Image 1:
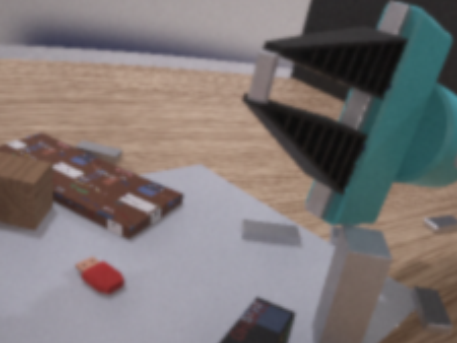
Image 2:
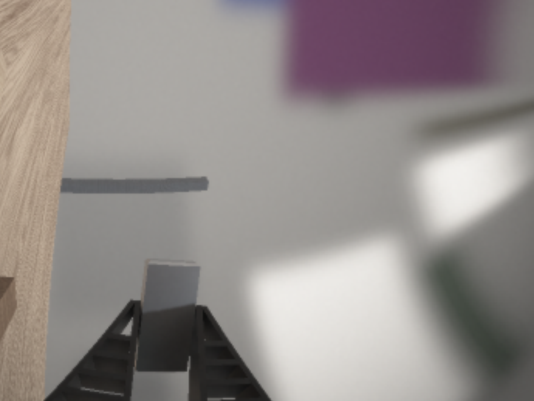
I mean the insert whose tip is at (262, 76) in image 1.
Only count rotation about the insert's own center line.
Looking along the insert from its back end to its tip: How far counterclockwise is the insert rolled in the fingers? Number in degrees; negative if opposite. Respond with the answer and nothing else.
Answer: -8
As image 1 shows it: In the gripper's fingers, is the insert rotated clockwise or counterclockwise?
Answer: counterclockwise
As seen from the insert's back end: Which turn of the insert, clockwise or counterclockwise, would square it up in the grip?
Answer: counterclockwise
